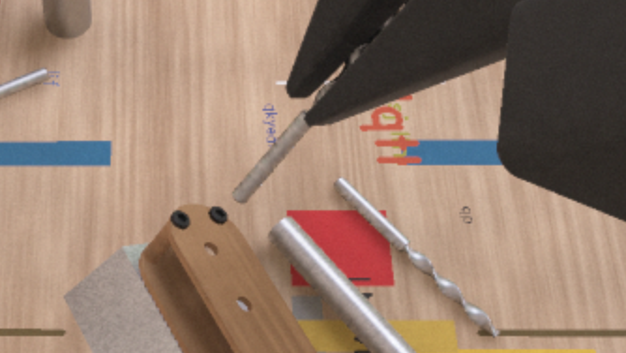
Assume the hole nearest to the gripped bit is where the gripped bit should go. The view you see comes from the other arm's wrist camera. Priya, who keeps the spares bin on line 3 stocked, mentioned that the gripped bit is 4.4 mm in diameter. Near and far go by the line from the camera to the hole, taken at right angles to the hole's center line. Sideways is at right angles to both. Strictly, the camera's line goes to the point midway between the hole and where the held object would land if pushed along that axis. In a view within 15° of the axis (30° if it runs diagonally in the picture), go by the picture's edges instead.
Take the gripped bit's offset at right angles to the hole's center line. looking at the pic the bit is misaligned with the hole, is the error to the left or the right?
to the left

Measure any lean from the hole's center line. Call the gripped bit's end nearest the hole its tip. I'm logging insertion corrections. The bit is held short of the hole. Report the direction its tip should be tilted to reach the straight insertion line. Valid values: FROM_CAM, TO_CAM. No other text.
FROM_CAM

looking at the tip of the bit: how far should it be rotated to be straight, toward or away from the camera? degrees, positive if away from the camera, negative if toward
+13°

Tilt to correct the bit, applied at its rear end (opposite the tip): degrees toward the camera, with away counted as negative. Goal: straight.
13°

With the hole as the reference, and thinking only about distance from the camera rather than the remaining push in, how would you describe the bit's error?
Closer to the camera than the target

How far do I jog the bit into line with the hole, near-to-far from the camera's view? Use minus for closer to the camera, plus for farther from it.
+4 mm
